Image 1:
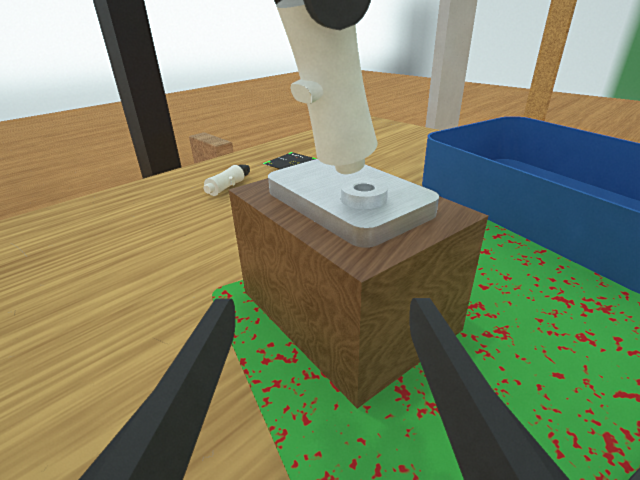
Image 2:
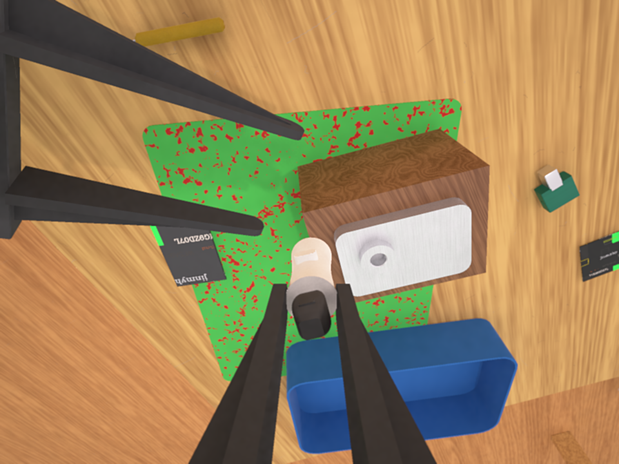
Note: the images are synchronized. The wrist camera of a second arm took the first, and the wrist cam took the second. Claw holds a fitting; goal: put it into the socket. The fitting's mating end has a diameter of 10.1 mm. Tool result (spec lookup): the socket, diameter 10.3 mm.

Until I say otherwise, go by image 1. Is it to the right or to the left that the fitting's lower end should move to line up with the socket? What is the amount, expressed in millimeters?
6 mm right

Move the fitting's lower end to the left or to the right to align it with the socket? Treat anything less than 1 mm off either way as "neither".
Right

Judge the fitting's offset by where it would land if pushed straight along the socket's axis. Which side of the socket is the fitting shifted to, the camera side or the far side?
The camera side, 55 mm.

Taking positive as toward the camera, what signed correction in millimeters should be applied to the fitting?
-55 mm

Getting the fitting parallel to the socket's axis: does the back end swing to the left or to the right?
Right

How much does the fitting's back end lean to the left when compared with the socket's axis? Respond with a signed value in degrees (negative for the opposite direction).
11

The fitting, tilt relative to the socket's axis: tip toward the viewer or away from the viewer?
Away

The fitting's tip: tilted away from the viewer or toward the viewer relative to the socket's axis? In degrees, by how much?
11 degrees away
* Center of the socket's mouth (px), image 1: (364, 186)
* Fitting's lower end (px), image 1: (350, 166)
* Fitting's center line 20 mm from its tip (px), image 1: (338, 109)
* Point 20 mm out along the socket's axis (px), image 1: (365, 146)
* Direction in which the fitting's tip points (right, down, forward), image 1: [0.23, 0.74, 0.64]
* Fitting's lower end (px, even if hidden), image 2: (311, 251)
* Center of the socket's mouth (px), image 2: (378, 260)
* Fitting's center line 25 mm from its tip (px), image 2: (311, 272)
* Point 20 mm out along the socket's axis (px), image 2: (386, 280)
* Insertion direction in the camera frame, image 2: [-0.07, -0.53, 0.84]
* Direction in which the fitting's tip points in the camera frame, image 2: [0.00, -0.31, 0.95]
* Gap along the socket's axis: 31 mm
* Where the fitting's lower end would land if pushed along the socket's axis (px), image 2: (307, 220)
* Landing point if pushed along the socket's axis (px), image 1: (349, 245)
